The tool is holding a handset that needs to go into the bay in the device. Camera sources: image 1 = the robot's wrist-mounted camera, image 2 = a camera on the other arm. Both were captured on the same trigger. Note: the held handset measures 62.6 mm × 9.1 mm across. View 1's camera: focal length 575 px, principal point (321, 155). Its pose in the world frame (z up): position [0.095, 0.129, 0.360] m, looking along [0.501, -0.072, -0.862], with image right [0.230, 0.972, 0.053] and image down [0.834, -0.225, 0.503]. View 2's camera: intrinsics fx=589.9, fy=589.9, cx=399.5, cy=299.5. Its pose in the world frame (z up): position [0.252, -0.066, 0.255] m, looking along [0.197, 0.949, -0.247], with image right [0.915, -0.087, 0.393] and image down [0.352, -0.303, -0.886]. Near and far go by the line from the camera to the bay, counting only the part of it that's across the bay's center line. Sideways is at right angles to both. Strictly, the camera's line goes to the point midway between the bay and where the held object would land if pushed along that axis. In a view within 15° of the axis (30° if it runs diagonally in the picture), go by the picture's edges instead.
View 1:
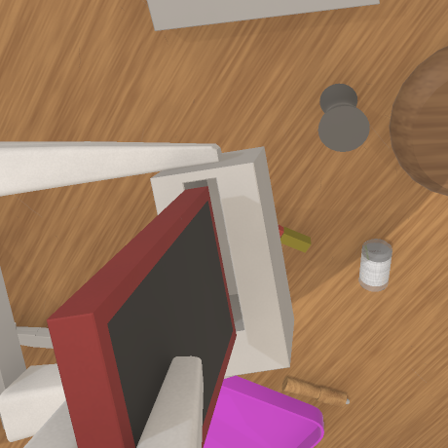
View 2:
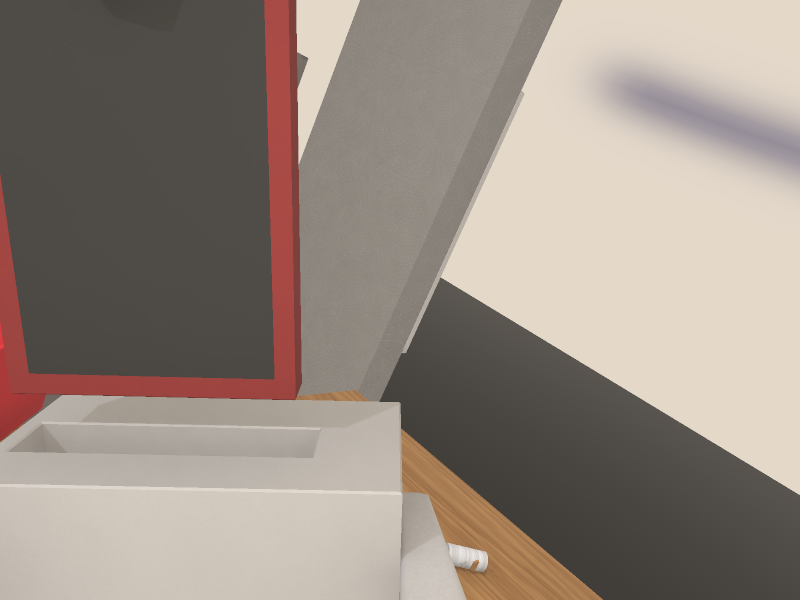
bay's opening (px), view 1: (214, 258)
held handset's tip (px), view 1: (211, 263)
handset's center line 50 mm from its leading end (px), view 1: (182, 318)
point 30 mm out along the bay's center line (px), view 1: (200, 285)
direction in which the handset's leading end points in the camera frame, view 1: [-0.01, -0.16, 0.99]
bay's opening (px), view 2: (171, 438)
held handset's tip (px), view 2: (161, 389)
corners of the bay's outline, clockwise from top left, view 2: (6, 450), (42, 422), (319, 428), (312, 457)
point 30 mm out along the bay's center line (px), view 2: (161, 315)
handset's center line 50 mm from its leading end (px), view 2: (143, 165)
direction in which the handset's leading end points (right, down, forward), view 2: [-0.03, 0.96, 0.26]
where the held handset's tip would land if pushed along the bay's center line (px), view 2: (165, 436)
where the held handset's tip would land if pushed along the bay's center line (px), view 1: (216, 254)
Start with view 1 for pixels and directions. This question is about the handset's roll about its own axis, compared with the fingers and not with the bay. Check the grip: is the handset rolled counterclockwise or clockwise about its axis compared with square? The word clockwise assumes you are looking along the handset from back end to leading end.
counterclockwise
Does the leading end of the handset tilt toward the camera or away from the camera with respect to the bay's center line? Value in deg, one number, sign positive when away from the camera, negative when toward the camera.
0
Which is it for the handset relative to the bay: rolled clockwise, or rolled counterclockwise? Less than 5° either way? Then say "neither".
neither
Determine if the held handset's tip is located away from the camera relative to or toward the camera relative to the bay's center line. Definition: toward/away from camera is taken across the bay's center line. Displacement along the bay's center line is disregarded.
toward
